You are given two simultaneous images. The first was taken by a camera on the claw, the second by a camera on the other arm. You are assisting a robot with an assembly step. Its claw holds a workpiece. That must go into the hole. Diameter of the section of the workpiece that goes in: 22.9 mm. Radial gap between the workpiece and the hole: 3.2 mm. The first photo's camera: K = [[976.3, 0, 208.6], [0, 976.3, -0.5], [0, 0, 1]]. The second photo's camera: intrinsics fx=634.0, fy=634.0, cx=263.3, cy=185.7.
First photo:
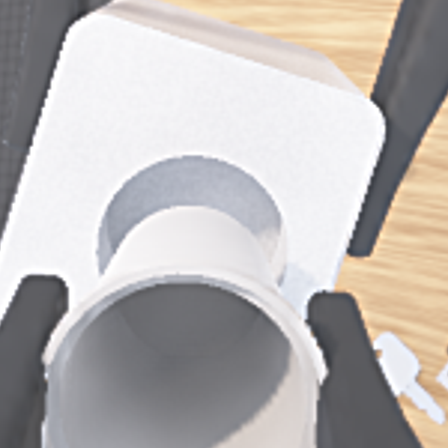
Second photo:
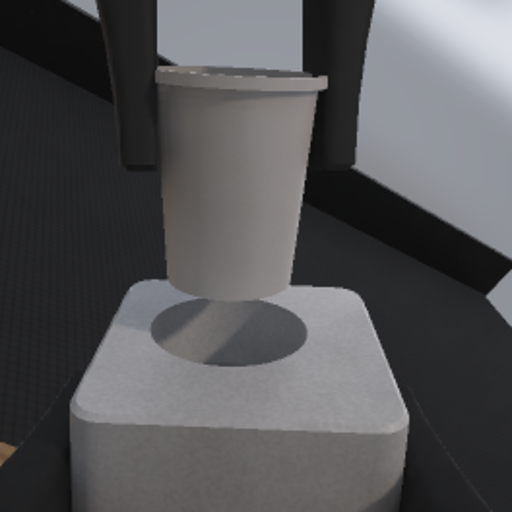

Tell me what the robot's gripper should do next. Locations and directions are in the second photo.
It's lined up and straight, so push it straight in.
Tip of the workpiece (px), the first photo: [190, 284]
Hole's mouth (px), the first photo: [192, 250]
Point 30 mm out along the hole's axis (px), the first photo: [187, 328]
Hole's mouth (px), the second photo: [229, 327]
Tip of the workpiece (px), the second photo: [229, 276]
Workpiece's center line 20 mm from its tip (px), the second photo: [233, 171]
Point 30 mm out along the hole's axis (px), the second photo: [236, 170]
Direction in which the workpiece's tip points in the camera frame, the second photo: [-0.05, 0.97, 0.22]
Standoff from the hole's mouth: 9 mm
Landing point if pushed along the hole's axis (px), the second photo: [227, 323]
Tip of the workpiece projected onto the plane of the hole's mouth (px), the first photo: [191, 263]
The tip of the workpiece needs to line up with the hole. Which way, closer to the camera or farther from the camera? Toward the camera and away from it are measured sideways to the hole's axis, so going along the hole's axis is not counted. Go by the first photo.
Closer
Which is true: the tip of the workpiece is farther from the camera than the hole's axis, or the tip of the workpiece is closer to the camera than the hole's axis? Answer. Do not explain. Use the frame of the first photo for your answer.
Farther
